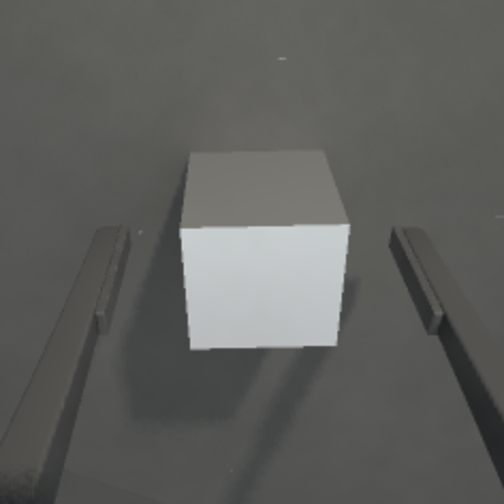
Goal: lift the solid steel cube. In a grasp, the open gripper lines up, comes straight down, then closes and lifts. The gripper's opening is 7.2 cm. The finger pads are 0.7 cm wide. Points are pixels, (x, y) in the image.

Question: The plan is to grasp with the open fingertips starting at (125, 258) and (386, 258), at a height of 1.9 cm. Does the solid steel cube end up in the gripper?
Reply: Yes
